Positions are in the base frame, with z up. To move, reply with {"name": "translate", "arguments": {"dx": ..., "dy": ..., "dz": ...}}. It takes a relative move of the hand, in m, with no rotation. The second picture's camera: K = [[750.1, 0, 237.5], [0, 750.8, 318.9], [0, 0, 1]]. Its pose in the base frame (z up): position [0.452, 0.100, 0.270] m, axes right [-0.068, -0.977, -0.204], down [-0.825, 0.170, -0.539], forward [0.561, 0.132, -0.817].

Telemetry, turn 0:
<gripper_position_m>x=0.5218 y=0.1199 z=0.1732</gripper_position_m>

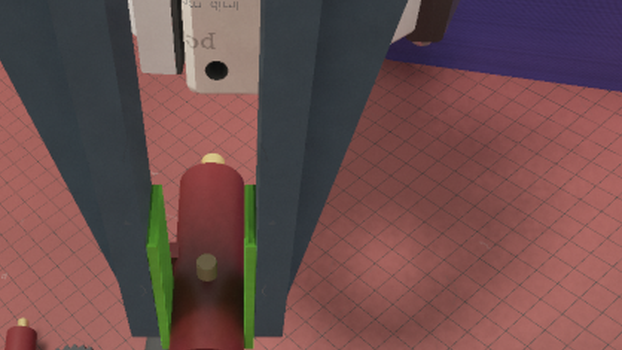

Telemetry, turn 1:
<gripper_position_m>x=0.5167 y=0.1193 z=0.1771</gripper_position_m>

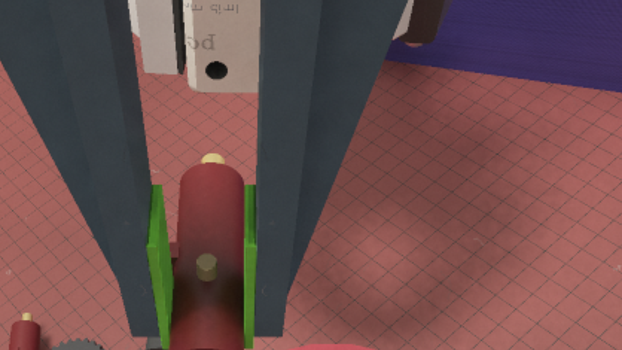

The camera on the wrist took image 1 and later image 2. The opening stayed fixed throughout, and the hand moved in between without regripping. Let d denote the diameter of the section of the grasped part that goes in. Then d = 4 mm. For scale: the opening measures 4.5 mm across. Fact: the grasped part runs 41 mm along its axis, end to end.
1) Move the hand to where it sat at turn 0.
{"name": "translate", "arguments": {"dx": 0.0051, "dy": 0.0006, "dz": -0.0039}}
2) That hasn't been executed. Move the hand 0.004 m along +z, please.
{"name": "translate", "arguments": {"dx": 0.0000, "dy": 0.0000, "dz": 0.0040}}
